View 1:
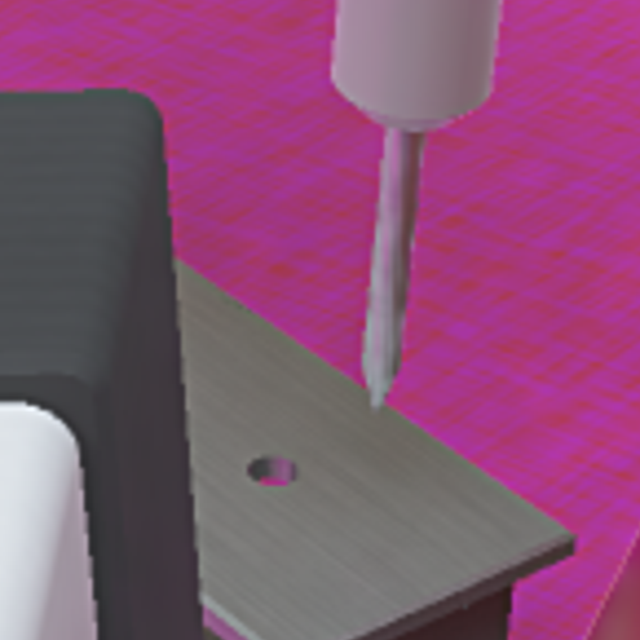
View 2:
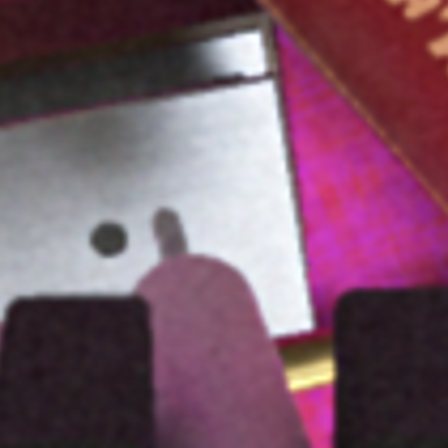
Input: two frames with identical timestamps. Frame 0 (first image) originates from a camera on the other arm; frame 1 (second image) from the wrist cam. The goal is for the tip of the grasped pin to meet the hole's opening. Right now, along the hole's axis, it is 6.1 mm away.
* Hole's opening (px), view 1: [273, 471]
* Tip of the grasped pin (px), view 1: [376, 411]
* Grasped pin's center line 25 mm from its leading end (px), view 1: [411, 85]
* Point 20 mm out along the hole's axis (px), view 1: [288, 214]
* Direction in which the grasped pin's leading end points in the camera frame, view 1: [-0.10, 0.84, 0.54]
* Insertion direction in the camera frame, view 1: [-0.07, 0.86, 0.51]
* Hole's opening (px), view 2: [109, 239]
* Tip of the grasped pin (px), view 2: [162, 208]
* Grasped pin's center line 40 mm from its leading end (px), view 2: [214, 395]
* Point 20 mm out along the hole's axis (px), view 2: [114, 321]
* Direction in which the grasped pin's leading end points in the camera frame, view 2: [-0.08, -0.42, 0.90]
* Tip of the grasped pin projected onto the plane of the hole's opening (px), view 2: [158, 186]
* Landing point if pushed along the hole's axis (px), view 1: [370, 487]
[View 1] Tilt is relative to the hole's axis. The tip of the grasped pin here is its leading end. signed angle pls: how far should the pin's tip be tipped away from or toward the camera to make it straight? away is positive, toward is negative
-2°
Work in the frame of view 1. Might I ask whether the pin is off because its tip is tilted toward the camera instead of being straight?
No
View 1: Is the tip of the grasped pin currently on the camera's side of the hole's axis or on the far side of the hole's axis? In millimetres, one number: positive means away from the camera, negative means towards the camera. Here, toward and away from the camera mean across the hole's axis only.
-1.2
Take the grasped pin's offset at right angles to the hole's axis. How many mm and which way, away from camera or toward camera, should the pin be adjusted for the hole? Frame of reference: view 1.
1.2 mm away from the camera.
